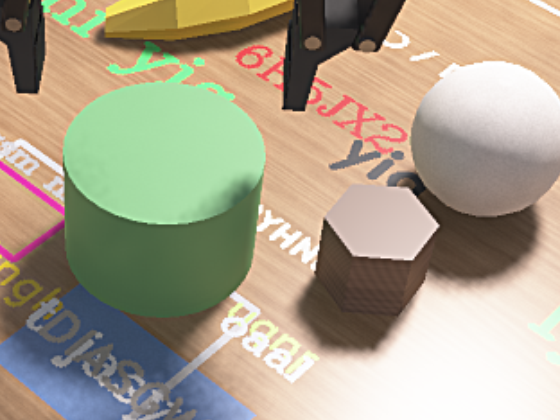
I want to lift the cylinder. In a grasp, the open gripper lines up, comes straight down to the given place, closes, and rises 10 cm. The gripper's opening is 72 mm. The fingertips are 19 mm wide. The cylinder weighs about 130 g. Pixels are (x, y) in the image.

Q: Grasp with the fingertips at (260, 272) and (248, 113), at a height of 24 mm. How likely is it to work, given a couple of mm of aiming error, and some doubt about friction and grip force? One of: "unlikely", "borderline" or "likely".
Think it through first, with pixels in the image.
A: Way in: clear.
The fingers overlap it by 20 mm from their tips.
They meet a corner or a slope.
That's too steep for friction to hold.
Answer: unlikely
